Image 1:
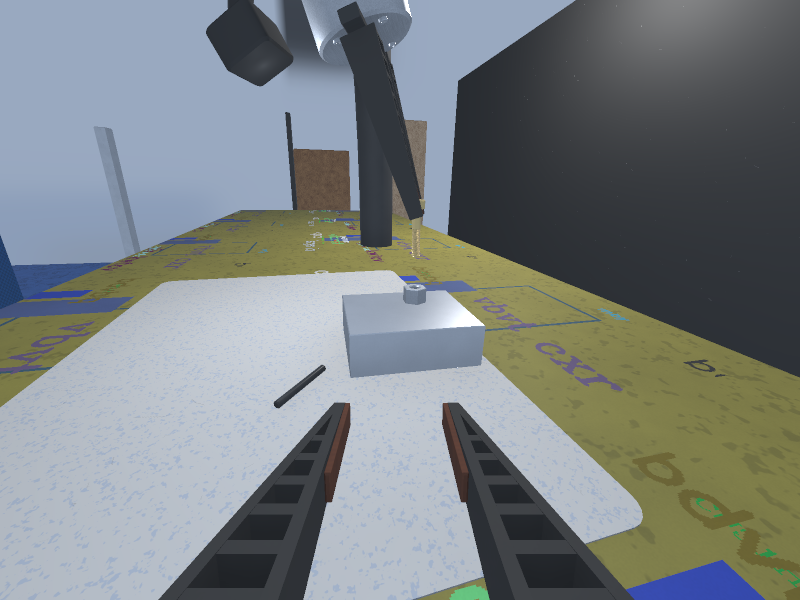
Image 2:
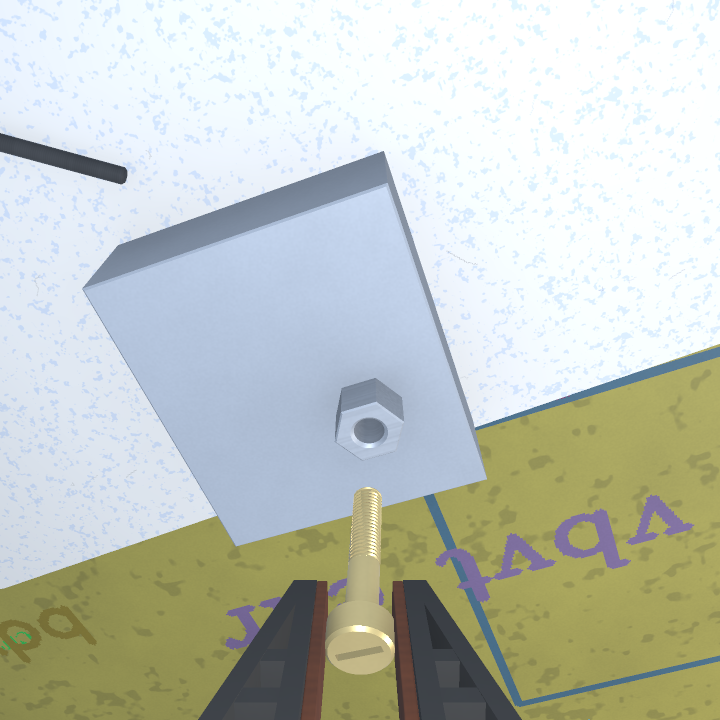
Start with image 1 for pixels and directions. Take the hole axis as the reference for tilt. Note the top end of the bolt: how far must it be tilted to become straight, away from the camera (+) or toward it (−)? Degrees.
3°
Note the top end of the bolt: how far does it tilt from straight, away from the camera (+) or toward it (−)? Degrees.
-3°
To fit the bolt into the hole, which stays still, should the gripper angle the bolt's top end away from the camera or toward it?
Angle the top end 3 degrees away from the camera.
